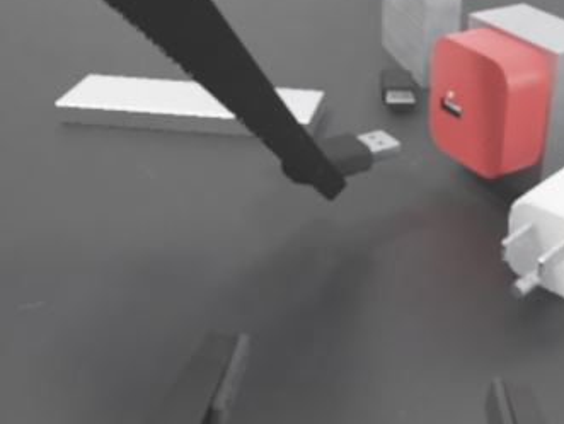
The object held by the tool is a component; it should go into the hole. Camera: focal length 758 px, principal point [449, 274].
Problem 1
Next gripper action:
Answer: Move the component 6 mm up in the image and 3 mm away from the camera. Then guide it straight in.
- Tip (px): [390, 142]
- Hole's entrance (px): [450, 108]
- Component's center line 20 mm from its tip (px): [339, 156]
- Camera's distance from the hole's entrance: 28.3 cm
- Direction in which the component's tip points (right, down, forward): [0.80, -0.32, 0.51]
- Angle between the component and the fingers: 55°
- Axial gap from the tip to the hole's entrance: 30 mm
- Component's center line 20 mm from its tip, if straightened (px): [339, 156]
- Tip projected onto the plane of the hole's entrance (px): [458, 123]
